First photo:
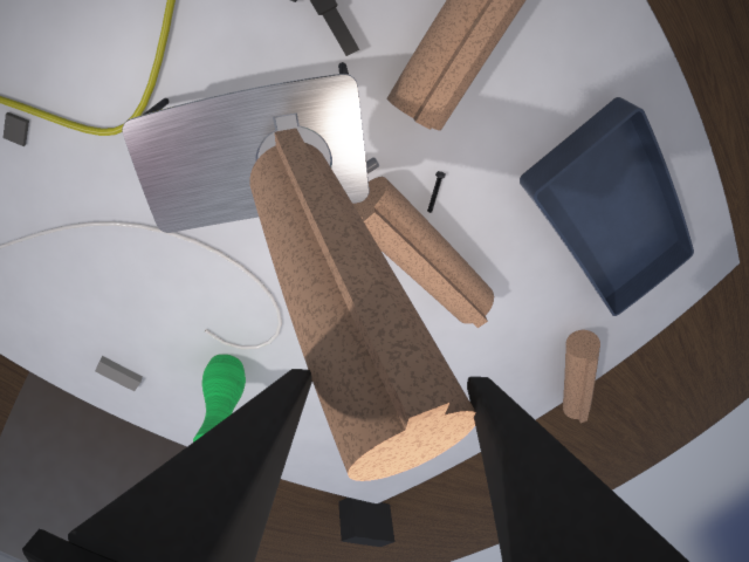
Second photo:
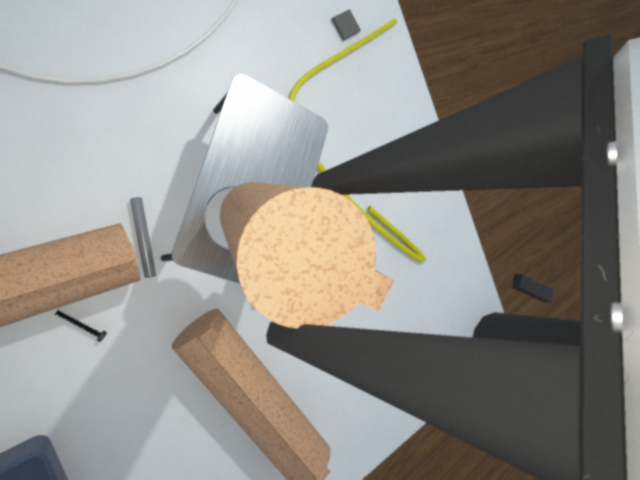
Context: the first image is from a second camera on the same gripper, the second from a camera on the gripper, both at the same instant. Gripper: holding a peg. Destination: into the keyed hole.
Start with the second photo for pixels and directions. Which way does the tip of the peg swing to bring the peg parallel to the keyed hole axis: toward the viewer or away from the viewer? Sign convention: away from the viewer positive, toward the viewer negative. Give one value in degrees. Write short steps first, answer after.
Tip at [254, 215]
50 mm back along its center line: [266, 225]
If it were straight, that would be at [292, 203]
The difference has a component of 29.2 px toward the viewer
At about 2.0 px/mm, that's 29.2 / 2.0 = 14.6 mm
Its rear end leans asin(14.6 / 50) = 17° that way, so its tip points away from the viewer
Answer: -17

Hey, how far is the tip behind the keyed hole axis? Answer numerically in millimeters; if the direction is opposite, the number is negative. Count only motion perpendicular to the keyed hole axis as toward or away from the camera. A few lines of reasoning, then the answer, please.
The second photo: tip at [254, 215], keyed hole at [237, 218]
The first photo: tip at [289, 177], keyed hole at [293, 162]
Let g be the gap along the axis, d the offset away from the second photo's camera, and s the offset downward in the second photo
s ≈ 1.3 mm
In the second photo it looks 9.4 mm out along the axis: 0.33 g + 0.94 d - 0.01 s = 9.4
In the first photo it looks 7.4 mm out along the axis: 0.39 g - 0.51 d - 0.77 s = 7.4
Solving: g = 23.7 mm, d = 1.7 mm
Answer: +1.7

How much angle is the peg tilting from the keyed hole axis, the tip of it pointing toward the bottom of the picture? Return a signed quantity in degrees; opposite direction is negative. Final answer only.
-6

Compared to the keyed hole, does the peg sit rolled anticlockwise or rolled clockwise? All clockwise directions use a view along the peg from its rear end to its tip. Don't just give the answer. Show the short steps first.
Across its tip, its midline runs from [239, 245] to [268, 185]
Matched to the keyed hole, that would run from [242, 246] to [265, 184]
So it's rolled about 6° clockwise
Answer: Clockwise

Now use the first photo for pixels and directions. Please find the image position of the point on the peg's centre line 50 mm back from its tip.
[319, 244]

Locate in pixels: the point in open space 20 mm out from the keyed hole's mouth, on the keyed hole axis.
[290, 178]

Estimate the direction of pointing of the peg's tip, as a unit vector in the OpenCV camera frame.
[-0.37, -0.69, 0.62]

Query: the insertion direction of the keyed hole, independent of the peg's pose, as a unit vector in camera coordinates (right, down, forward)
[-0.10, -0.63, 0.77]

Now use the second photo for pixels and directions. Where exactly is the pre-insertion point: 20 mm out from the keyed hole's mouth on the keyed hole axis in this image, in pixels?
[248, 214]

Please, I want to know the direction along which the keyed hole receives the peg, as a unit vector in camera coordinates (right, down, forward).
[-0.50, 0.07, 0.86]

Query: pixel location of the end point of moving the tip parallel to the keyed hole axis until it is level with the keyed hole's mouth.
[240, 219]

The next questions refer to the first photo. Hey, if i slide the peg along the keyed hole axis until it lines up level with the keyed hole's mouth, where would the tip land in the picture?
[293, 158]
